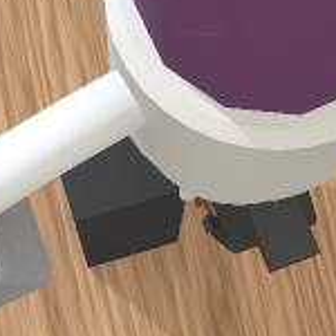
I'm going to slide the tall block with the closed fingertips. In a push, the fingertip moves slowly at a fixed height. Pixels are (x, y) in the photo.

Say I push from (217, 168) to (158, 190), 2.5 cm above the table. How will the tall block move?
It slides along with almost no turn.

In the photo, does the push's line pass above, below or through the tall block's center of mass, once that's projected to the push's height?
Through it
